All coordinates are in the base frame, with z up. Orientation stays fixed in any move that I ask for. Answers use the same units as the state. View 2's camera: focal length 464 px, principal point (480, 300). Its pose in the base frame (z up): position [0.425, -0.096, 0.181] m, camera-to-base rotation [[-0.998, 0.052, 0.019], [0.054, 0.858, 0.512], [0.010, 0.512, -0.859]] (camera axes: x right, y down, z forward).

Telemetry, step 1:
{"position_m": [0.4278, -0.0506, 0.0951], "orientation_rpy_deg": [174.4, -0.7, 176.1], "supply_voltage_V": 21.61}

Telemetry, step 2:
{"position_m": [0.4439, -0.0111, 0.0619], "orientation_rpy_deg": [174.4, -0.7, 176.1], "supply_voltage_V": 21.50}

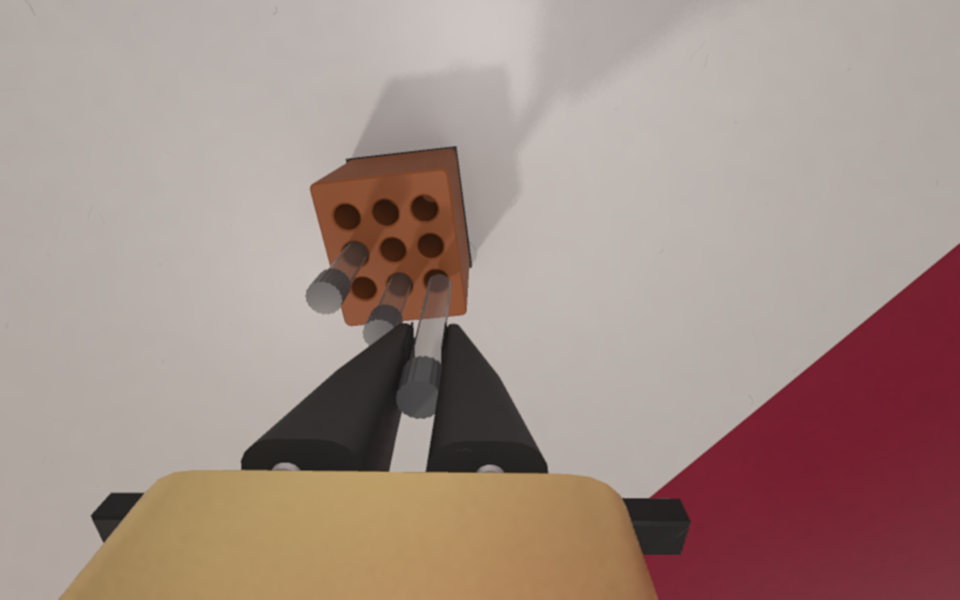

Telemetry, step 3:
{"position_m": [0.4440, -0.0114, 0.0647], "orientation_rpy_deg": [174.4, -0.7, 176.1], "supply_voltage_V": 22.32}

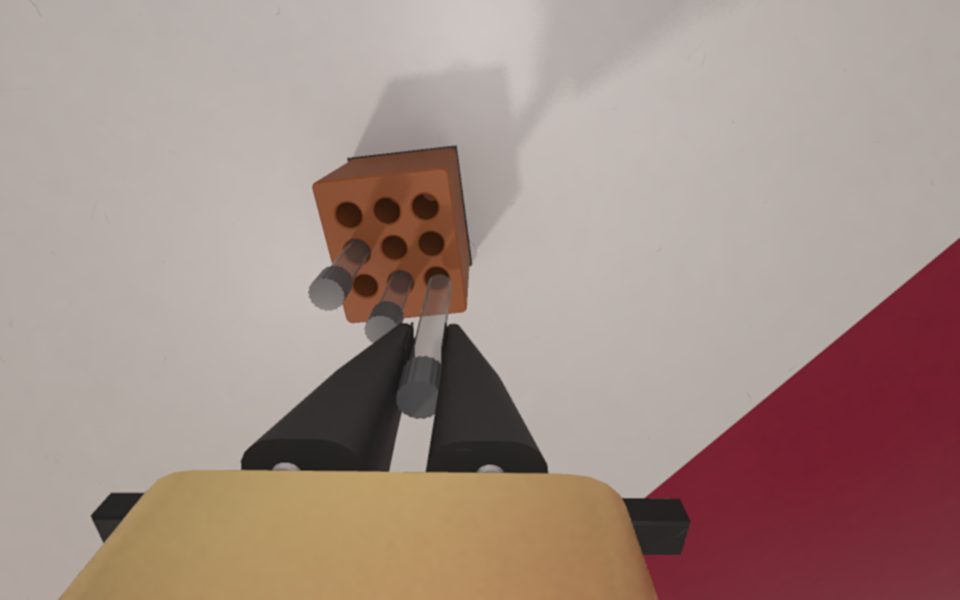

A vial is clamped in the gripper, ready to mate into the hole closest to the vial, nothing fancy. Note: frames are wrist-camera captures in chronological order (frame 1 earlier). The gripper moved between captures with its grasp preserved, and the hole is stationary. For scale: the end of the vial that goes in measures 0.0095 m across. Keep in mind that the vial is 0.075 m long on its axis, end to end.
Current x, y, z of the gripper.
[0.4440, -0.0114, 0.0647]
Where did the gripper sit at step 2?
[0.4439, -0.0111, 0.0619]
